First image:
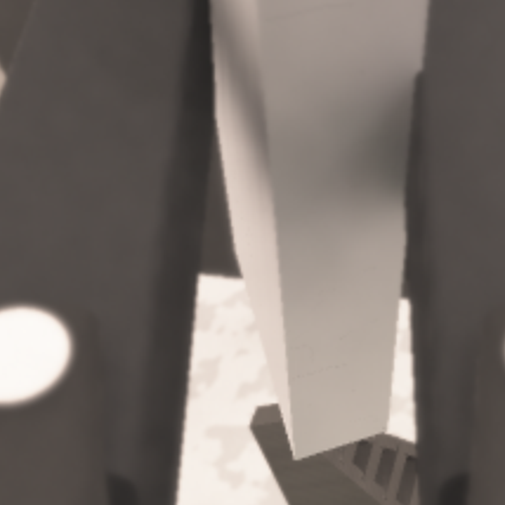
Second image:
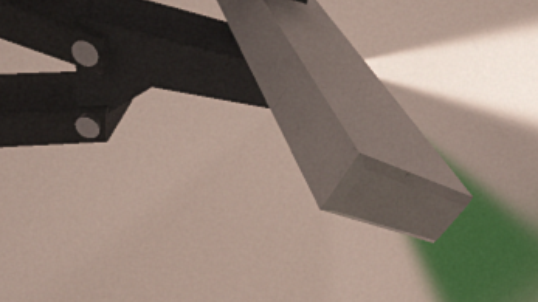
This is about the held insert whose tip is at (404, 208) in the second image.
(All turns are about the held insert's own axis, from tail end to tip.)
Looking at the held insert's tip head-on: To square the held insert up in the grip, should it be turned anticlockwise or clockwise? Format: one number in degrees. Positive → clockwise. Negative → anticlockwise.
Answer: -17
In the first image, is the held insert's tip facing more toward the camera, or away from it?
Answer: away
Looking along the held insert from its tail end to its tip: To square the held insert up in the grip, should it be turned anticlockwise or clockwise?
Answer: clockwise
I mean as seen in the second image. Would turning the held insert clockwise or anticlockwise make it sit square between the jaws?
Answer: anticlockwise
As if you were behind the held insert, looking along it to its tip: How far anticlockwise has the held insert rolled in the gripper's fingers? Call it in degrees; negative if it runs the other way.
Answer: 17
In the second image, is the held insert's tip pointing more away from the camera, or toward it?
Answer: toward
